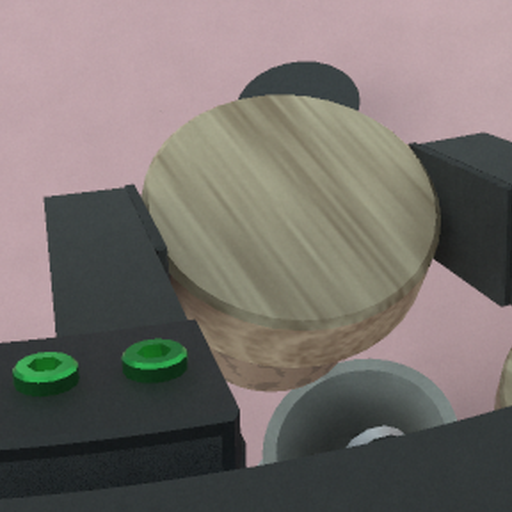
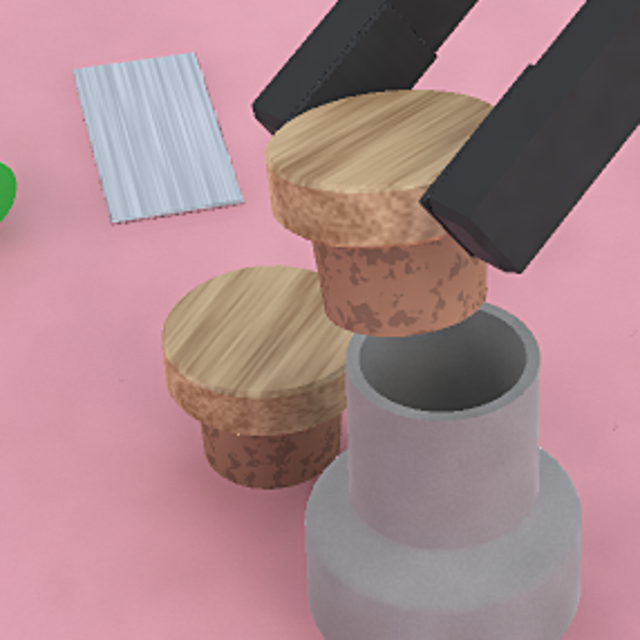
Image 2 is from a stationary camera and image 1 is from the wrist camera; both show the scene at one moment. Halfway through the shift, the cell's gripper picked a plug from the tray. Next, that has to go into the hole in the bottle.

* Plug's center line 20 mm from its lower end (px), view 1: (283, 247)
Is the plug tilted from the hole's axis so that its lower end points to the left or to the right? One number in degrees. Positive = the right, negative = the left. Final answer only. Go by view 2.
5
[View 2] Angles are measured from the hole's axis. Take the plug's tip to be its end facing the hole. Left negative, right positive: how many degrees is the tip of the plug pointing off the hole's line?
5°
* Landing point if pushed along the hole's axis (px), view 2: (407, 421)
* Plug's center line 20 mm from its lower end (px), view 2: (395, 199)
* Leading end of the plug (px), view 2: (405, 298)
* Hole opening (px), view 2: (442, 356)
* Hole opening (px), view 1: (361, 444)
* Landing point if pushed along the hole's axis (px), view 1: (282, 391)
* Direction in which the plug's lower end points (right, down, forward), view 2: [0.08, 0.94, 0.33]
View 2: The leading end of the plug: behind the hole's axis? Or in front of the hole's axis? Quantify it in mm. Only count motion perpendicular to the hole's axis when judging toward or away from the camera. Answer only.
19.0 mm in front
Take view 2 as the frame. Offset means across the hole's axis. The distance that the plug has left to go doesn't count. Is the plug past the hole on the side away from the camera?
No
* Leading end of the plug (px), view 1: (268, 315)
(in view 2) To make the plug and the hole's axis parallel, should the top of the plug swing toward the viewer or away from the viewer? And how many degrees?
12° toward
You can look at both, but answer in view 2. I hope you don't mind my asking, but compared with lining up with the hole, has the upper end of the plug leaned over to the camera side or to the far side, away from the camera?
Far side
